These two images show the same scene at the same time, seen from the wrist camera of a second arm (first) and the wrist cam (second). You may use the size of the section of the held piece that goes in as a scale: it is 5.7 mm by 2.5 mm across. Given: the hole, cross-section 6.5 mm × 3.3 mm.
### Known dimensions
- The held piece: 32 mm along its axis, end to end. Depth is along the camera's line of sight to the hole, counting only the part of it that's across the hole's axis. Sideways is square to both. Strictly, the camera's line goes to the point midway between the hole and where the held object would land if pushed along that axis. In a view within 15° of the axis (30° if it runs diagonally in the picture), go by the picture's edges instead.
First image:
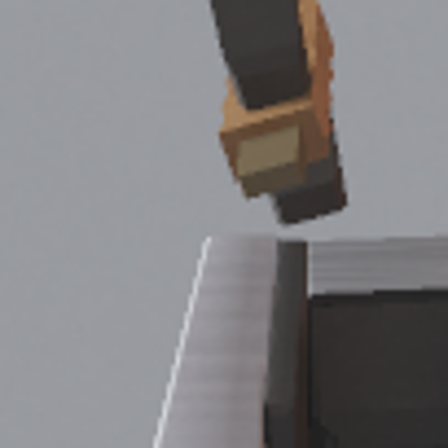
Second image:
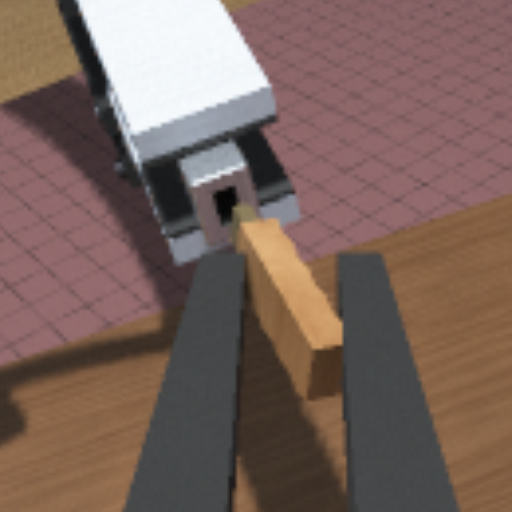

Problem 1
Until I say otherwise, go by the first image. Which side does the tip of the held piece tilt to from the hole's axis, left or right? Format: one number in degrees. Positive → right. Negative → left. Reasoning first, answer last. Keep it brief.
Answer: Tip at [270, 180]
10 mm back along its center line: [275, 128]
If it were straight, that would be at [268, 124]
The difference has a component of 6.6 px right
At about 10.62 px/mm, that's 6.6 / 10.62 = 0.6 mm
Its rear end leans asin(0.6 / 10) = 3° that way, so its tip points left
=> -3

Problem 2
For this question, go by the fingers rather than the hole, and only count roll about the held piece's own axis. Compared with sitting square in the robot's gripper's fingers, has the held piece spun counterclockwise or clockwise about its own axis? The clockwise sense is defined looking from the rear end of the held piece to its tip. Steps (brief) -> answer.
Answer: Across its tip, its midline runs from [240, 189] to [300, 171]
Square in the fingers, that would run from [239, 185] to [301, 174]
So it's rolled about 6° clockwise
=> Clockwise

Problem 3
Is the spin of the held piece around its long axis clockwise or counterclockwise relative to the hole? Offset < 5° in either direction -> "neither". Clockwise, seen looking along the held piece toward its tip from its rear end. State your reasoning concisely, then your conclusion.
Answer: Across its tip, its midline runs from [240, 189] to [300, 171]
Matched to the hole, that would run from [238, 180] to [302, 180]
So it's rolled about 17° clockwise
=> Clockwise

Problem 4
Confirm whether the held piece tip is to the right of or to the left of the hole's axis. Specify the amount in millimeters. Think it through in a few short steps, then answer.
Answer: Tip at [270, 180], hole at [381, 287]
Gap along the axis ≈ 16.0 mm
Pushed straight in, it lands at [274, 283]
Its miss has a component of 107.0 px left
Scale that way ≈ 12.16 px/mm
Offset = 107.0 / 12.16 = 8.8 mm
=> Left, 8.8 mm

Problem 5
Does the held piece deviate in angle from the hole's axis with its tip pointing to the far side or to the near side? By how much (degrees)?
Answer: Near side, 3°

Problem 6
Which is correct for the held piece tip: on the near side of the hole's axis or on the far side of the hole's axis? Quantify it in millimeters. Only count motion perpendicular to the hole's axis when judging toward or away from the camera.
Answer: Near side, 1.4 mm
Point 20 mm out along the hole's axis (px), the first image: [366, 161]
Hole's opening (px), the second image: [228, 206]
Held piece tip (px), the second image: [239, 220]
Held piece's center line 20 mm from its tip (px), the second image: [291, 308]
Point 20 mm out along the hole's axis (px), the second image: [266, 280]
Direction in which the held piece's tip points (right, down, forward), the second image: [-0.37, -0.55, 0.75]
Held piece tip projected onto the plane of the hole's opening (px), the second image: [210, 164]

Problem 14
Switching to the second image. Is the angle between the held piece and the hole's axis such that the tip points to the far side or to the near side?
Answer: Near side

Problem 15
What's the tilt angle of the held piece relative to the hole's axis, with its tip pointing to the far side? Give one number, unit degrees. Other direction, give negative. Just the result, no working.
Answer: -4
